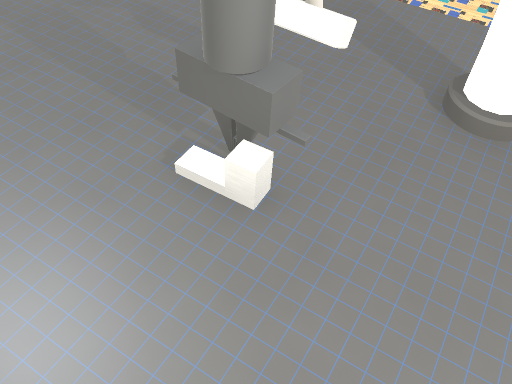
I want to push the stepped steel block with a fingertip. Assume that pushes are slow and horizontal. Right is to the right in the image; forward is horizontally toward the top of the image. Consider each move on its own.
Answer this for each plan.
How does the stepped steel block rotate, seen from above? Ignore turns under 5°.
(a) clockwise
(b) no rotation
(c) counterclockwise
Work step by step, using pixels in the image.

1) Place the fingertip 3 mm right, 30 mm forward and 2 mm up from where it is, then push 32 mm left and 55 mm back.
Center of mass: (234, 173)
Path: (240, 128) to (199, 170)
Looking along the push, its line passes 31 mm right of the center of mass.
Pushing on the right turns it counterclockwise.
Answer: c

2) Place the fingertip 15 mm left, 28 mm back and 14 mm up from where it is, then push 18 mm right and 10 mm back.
Center of mass: (234, 173)
Path: (216, 162) to (238, 172)
The line of the push goes through the center of mass.
That leaves almost no lever to turn it.
Answer: b

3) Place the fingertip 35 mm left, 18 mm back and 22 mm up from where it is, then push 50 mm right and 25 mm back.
Center of mass: (234, 173)
Path: (192, 146) to (253, 170)
The line of the push goes through the center of mass.
That leaves almost no lever to turn it.
Answer: b

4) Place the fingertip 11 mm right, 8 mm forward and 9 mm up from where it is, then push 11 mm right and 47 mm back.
Center of mass: (234, 173)
Path: (248, 140) to (261, 179)
Looking along the push, its line passes 20 mm left of the center of mass.
Pushing on the left turns it clockwise.
Answer: a

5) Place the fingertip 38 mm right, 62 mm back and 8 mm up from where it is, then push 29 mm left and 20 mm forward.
Center of mass: (234, 173)
Path: (283, 201) to (246, 181)
The line of the push goes through the center of mass.
That leaves almost no lever to turn it.
Answer: b
